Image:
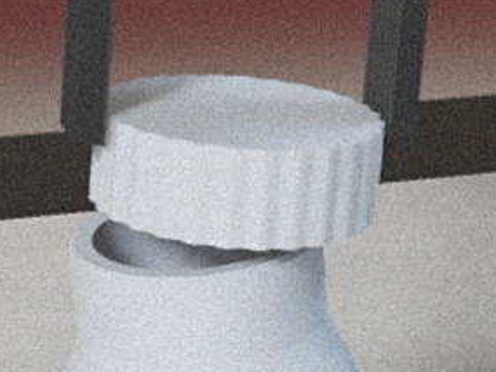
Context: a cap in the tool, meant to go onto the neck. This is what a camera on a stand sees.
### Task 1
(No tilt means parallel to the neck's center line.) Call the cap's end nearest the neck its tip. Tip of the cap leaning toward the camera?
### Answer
Yes
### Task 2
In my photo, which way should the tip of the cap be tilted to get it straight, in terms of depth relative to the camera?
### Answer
Away from the camera
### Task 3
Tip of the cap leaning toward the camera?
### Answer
Yes
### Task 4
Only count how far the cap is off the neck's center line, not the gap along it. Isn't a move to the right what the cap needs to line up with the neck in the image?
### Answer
No
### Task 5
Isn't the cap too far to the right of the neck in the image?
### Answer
Yes
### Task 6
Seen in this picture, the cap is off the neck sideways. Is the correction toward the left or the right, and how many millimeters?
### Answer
Toward the left, 7.4 mm
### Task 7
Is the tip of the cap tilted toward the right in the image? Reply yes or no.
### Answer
no
